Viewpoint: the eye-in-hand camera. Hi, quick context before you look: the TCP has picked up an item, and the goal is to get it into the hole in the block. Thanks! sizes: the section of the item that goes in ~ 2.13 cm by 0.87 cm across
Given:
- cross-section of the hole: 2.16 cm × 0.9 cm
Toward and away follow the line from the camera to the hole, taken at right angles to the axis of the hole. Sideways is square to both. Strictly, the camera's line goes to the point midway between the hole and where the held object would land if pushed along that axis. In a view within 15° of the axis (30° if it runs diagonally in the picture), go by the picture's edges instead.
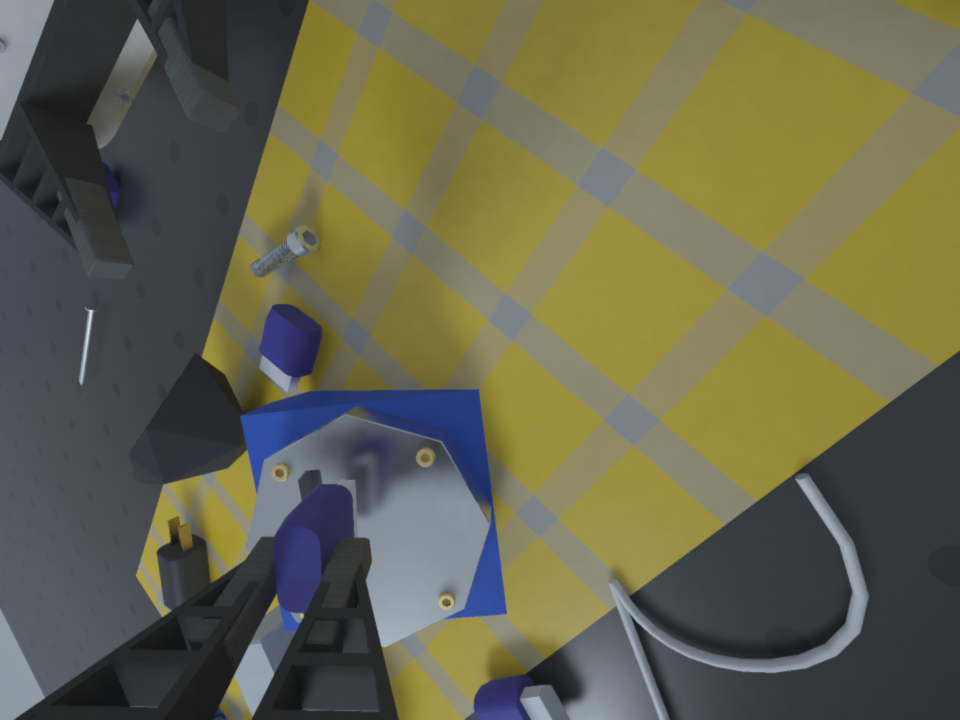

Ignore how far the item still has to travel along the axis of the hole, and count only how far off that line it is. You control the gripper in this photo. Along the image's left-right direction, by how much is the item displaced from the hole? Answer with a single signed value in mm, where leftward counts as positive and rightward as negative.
-10.9 mm

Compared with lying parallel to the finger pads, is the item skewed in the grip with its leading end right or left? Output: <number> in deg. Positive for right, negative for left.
1

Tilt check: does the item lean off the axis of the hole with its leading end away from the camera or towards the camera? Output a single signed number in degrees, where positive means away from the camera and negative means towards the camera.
0

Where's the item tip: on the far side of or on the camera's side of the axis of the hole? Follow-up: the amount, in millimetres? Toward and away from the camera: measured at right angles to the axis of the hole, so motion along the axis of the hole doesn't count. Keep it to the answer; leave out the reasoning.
9.2 mm to the camera's side

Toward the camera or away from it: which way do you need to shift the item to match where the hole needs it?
Away

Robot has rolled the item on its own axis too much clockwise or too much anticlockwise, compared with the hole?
clockwise

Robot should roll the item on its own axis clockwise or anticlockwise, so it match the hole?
anticlockwise
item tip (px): (344, 508)
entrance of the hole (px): (313, 498)
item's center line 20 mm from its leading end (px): (320, 540)
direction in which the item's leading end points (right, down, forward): [0.04, -0.14, 0.99]
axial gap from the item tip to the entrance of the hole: 6.8 mm
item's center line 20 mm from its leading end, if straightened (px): (320, 540)
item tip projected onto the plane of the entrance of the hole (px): (351, 499)
